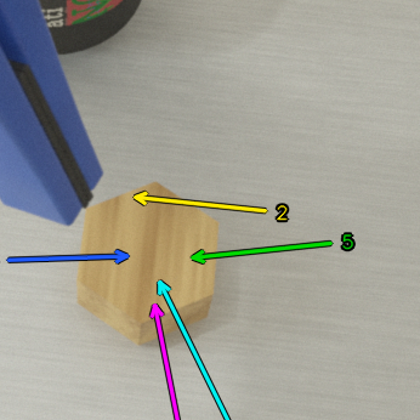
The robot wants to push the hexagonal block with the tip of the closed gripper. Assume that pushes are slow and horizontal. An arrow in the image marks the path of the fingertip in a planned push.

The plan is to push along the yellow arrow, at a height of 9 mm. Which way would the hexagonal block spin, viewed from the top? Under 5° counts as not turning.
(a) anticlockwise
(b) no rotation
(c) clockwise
a
